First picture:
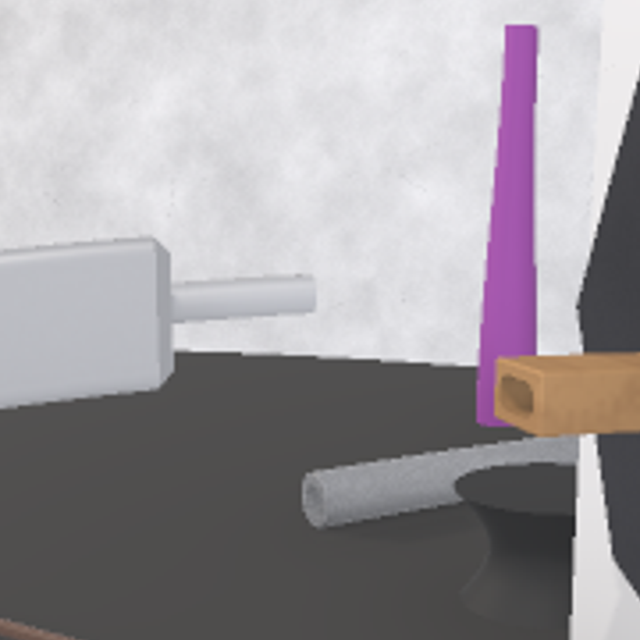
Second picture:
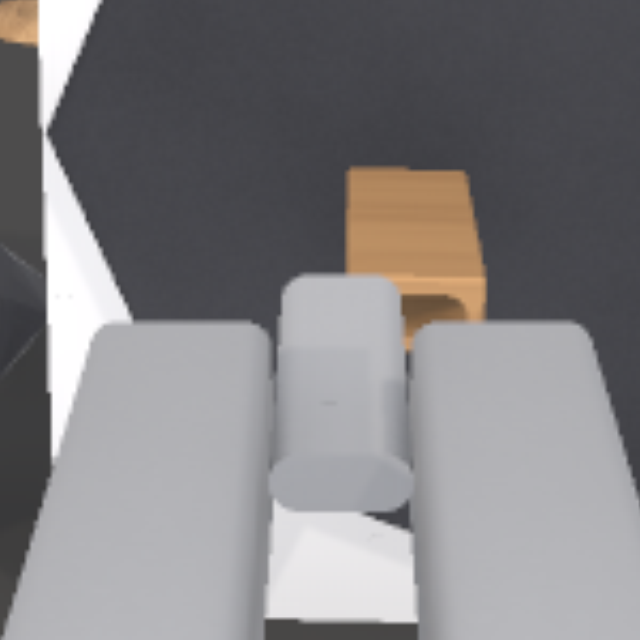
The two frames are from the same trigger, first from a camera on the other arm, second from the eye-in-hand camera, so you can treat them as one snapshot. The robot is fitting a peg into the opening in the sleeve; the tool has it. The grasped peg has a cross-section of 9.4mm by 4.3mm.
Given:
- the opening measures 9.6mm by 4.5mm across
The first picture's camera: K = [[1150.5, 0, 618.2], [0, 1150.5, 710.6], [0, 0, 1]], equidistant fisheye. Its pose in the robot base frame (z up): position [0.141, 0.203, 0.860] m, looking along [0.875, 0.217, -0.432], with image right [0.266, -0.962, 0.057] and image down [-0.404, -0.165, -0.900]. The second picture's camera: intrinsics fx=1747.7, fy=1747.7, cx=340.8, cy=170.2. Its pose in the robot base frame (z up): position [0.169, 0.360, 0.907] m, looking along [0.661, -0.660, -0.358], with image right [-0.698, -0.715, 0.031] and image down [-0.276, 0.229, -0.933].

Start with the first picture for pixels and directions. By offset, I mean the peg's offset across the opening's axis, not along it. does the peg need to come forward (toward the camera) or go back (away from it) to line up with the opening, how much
forward, 6 mm
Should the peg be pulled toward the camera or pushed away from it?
pulled
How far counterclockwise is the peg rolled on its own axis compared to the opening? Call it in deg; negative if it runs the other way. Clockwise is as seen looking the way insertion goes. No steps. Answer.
1.8
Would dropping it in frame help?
Yes
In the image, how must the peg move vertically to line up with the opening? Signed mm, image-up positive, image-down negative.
-13 mm
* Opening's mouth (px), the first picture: [516, 396]
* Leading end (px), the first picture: [305, 293]
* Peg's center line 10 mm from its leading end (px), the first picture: [220, 299]
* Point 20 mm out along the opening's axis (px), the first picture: [354, 407]
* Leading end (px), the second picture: [341, 299]
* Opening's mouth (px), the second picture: [416, 315]
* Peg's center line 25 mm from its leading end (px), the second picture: [341, 463]
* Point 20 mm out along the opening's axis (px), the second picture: [425, 420]
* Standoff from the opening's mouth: 24 mm
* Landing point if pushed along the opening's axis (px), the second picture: [341, 189]
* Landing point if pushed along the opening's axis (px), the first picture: [493, 286]
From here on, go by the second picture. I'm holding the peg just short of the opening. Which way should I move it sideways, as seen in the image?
Right.
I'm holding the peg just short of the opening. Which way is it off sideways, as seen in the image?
Left.
